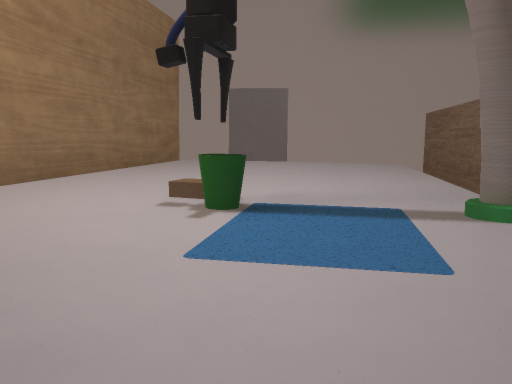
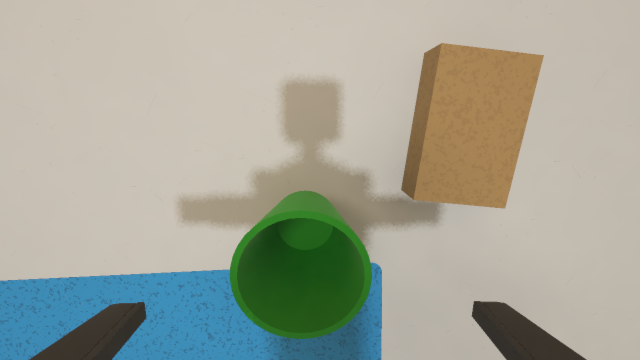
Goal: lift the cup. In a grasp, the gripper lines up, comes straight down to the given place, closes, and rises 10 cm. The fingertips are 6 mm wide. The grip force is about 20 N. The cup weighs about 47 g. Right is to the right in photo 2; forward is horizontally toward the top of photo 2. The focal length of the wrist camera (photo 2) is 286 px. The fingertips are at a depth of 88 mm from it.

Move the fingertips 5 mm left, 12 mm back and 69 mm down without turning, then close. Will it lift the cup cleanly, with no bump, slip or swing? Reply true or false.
true

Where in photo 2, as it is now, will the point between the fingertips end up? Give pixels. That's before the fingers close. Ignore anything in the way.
[303, 245]
